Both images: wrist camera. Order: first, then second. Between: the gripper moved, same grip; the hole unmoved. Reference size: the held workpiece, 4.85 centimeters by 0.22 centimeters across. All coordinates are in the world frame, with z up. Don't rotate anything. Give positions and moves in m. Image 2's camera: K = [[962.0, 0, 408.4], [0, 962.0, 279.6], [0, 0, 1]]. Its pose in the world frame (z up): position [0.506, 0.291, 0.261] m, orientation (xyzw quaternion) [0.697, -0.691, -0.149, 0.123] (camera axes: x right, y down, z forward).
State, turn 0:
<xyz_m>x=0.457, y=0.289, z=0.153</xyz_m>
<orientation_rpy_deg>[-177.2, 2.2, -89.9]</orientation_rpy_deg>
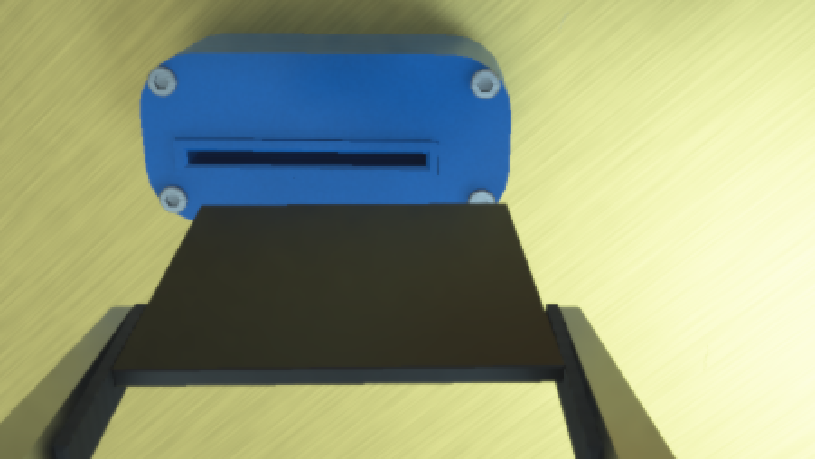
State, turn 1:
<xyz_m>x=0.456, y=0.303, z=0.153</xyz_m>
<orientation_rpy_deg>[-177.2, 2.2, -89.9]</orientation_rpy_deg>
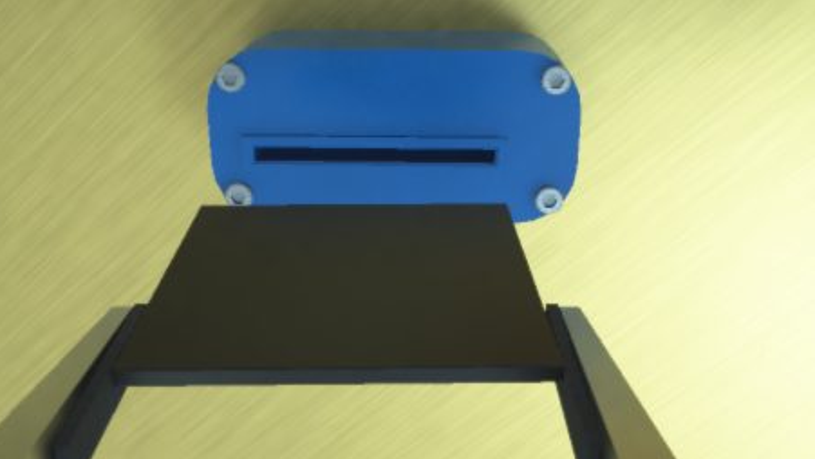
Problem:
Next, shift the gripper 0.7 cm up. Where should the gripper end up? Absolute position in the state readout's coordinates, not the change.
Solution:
x=0.456, y=0.303, z=0.160
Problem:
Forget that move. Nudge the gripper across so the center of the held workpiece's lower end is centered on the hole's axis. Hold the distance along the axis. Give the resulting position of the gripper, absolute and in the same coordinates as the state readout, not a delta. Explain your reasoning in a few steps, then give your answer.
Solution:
Now at x=0.456, y=0.303, z=0.153
Move by x=-0.003, y=0.000, z=0.000
x: 0.456 - 0.003 = 0.453
y: 0.303 + 0.000 = 0.303
z: 0.153 + 0.000 = 0.153
Answer: x=0.453, y=0.303, z=0.153
